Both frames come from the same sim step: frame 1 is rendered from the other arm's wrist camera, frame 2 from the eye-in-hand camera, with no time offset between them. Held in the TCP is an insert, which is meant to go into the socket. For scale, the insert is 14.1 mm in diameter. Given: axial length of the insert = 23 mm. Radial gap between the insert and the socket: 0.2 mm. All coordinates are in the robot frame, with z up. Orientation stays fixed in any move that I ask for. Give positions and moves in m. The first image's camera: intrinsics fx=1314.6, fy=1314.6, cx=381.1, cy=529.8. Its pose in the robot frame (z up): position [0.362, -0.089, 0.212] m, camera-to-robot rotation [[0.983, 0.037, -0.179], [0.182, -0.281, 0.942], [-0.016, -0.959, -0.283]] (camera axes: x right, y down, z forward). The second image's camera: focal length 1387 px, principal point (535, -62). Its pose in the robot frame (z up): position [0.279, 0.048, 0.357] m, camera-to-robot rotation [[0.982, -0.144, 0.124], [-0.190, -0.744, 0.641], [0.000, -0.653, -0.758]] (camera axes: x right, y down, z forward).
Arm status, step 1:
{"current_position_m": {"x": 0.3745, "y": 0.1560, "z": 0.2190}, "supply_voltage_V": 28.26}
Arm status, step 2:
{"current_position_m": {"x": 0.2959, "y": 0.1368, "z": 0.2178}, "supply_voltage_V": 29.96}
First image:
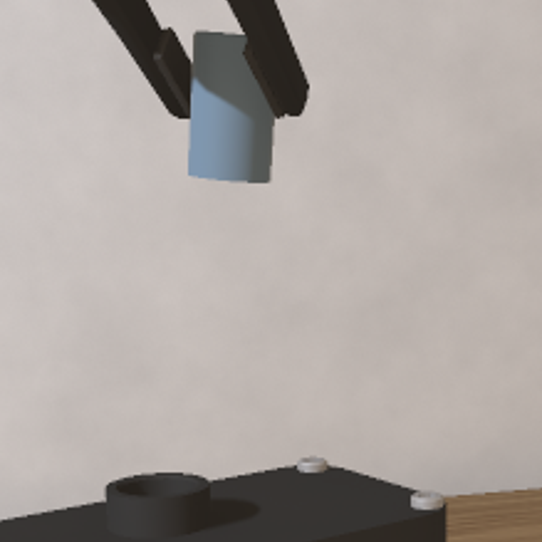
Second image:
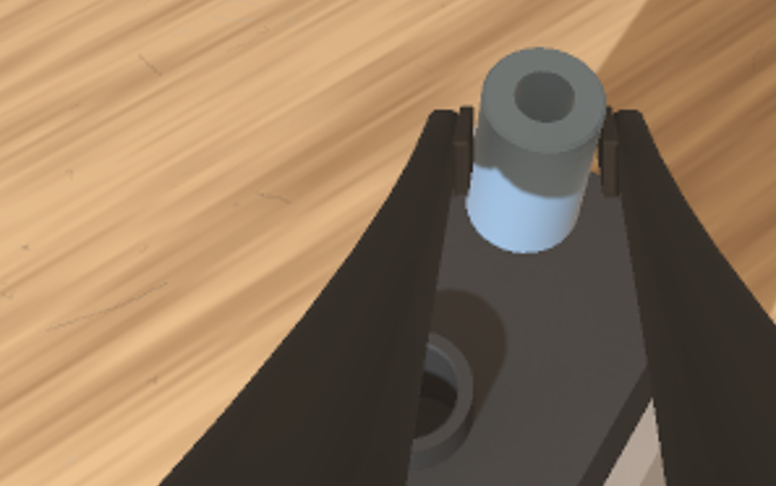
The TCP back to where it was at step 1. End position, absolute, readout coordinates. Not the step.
{"x": 0.3745, "y": 0.1560, "z": 0.2190}
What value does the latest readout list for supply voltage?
29.96 V
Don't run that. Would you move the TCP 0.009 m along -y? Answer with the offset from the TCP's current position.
{"x": 0.0000, "y": -0.0090, "z": 0.0000}
